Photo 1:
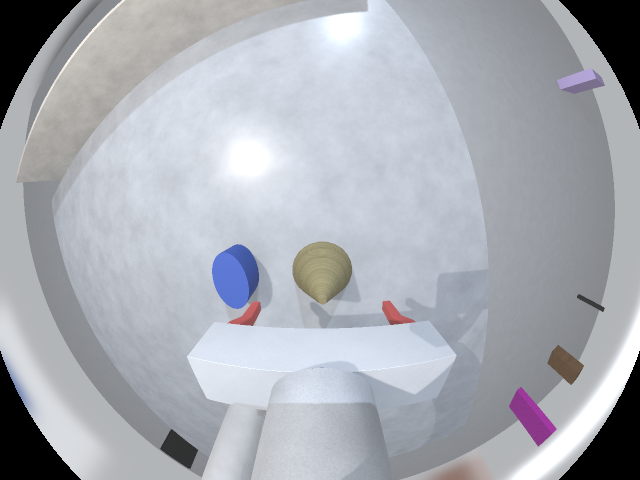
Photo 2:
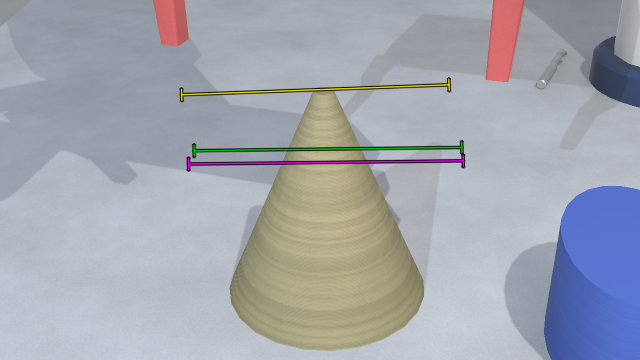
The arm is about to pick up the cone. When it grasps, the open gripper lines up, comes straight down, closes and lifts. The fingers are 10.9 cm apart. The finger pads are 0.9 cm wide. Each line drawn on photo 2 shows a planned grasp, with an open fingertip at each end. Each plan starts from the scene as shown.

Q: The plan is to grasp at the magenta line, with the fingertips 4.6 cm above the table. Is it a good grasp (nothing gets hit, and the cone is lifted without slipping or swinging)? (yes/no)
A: no

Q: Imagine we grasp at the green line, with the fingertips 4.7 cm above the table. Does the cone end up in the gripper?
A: No.

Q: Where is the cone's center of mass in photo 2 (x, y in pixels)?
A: (326, 236)
